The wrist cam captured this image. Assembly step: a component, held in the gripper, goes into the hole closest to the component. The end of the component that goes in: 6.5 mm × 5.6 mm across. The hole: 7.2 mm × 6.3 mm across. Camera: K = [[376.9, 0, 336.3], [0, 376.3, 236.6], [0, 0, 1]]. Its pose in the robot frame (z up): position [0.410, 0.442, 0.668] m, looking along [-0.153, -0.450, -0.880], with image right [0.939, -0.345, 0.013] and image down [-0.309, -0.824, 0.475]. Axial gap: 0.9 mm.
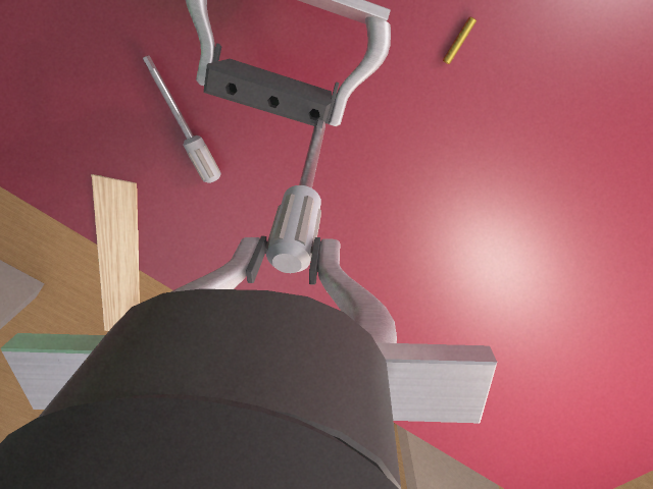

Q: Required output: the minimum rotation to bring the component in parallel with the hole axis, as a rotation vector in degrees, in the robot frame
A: [-14, 11, 0]

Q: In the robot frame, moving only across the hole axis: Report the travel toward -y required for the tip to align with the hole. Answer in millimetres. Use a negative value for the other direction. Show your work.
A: Move to the right ≈ -3.6 mm, along [0.94, -0.35, 0.01]
Move toward the bottom of the picture ≈ -5.2 mm, along [-0.35, -0.94, 0.00]
y: -3.6 × -0.35 + -5.2 × -0.94 = 6.1 mm
Final answer: -6.1

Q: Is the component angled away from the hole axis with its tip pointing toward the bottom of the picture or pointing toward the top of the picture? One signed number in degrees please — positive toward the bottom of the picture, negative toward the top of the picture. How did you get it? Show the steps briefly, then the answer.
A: Tip at [320, 123]
50 mm back along its center line: [308, 172]
If it were straight, that would be at [316, 145]
The difference has a component of 28.3 px toward the bottom of the picture
At about 1.99 px/mm, that's 28.3 / 1.99 = 14.2 mm
Its tail end leans asin(14.2 / 50) = 16° that way, so its tip points toward the top of the picture
Final answer: -16

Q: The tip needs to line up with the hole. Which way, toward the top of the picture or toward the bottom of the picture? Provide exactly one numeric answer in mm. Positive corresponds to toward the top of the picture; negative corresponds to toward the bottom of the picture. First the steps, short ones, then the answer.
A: Tip at [320, 123], hole at [314, 114]
Gap along the axis ≈ 0.9 mm
Pushed straight in, it lands at [320, 123]
Its miss has a component of 9.0 px toward the bottom of the picture
Scale that way ≈ 1.73 px/mm
Offset = 9.0 / 1.73 = 5.2 mm
Final answer: 5.2

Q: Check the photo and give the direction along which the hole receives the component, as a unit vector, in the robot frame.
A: [0.01, -0.01, -1.00]

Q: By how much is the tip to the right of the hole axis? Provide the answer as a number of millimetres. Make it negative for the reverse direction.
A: 3.6

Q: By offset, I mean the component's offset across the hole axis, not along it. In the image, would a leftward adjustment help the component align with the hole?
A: Yes

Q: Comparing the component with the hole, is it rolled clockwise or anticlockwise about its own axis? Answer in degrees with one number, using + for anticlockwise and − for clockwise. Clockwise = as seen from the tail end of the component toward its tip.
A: 5
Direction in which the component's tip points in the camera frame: [0.09, -0.70, 0.71]
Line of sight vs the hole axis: 11 deg
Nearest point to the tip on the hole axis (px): [314, 114]
